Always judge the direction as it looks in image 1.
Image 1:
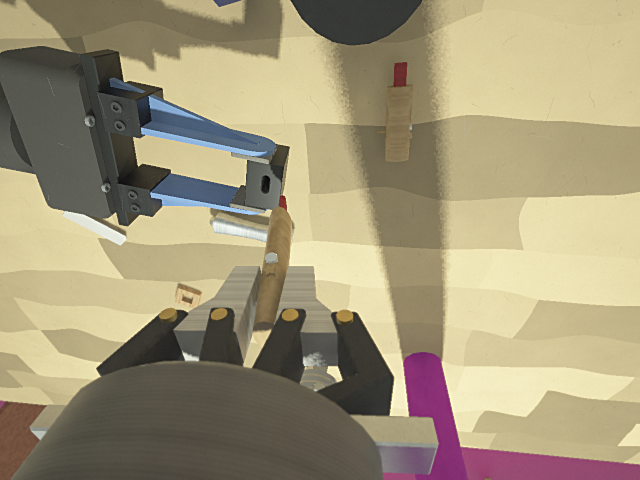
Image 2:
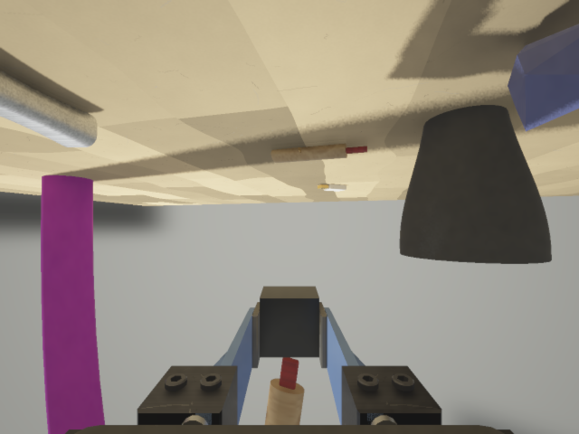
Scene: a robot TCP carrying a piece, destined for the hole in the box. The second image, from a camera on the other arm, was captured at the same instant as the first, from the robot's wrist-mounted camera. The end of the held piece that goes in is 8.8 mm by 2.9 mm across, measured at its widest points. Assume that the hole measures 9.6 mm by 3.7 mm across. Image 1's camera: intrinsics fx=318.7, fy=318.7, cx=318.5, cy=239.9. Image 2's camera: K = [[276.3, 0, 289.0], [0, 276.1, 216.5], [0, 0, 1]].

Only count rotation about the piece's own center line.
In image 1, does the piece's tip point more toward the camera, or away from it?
Away

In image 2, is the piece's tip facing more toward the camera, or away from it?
Toward
